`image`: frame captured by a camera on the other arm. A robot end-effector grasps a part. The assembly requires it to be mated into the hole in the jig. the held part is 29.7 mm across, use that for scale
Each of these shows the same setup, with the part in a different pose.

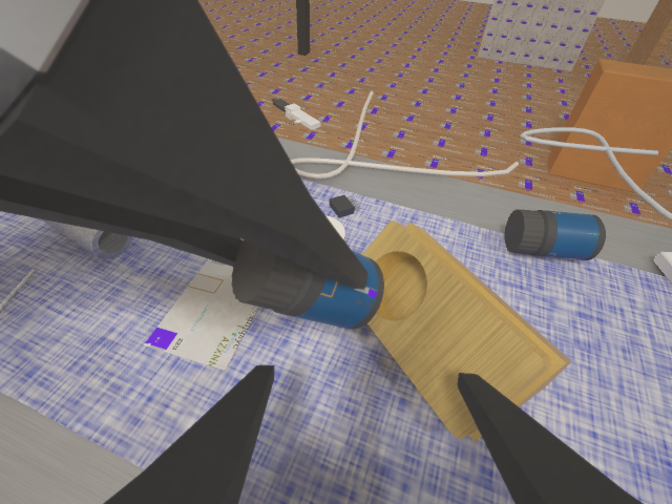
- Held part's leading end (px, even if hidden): (359, 293)

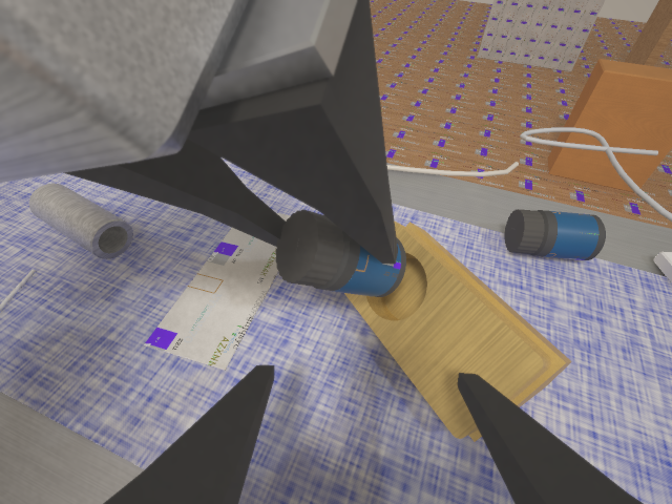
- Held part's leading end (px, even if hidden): (383, 265)

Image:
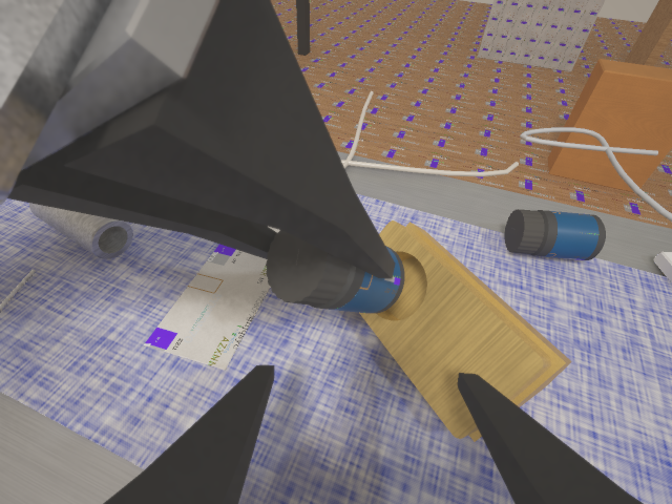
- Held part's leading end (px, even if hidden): (376, 279)

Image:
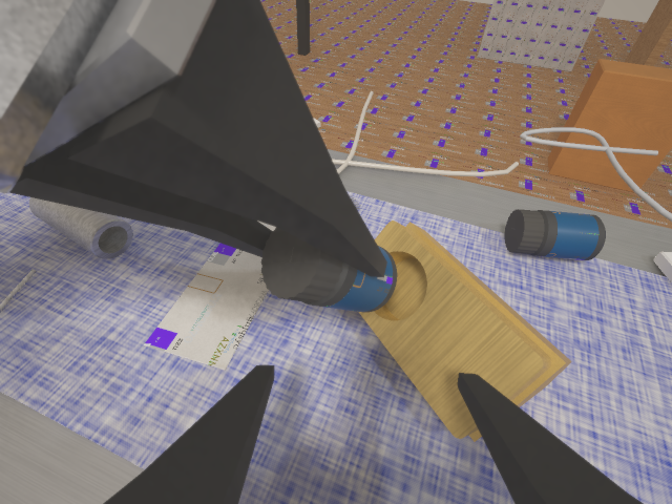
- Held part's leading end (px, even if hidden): (369, 278)

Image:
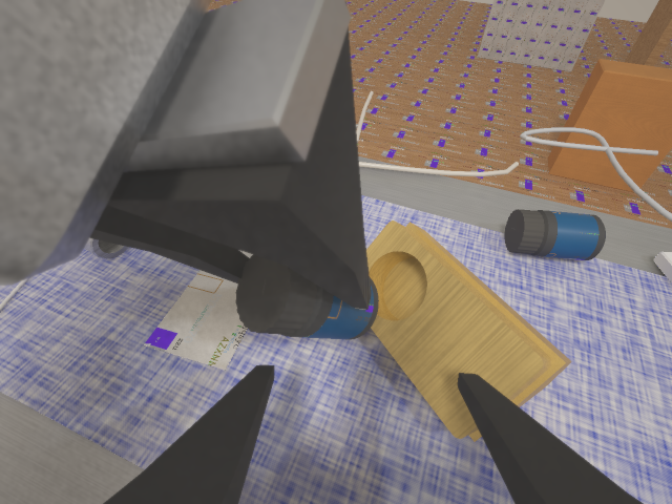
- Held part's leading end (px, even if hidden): (352, 304)

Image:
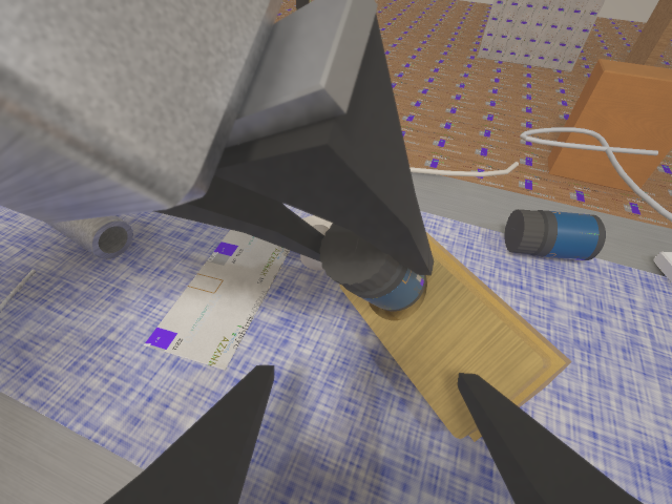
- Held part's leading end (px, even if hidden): (395, 281)

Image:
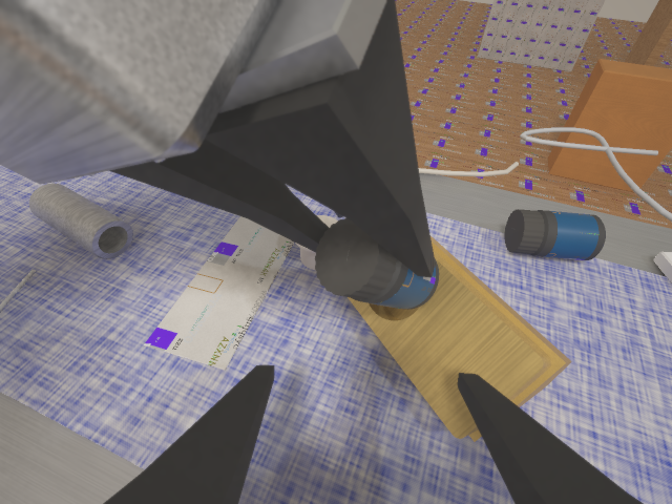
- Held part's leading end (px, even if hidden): (409, 276)

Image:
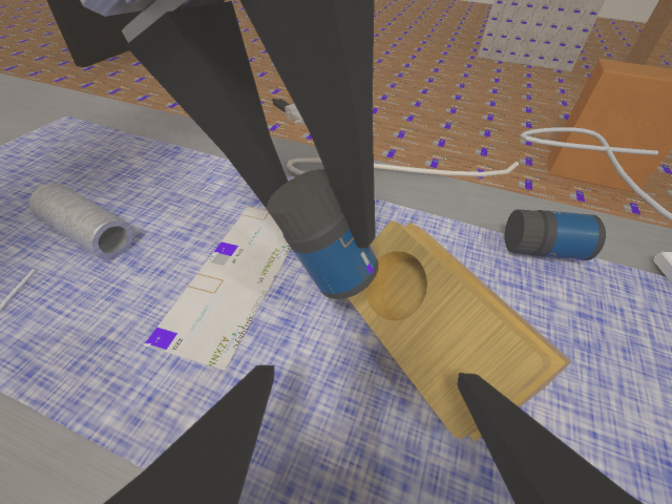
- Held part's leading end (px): (350, 276)
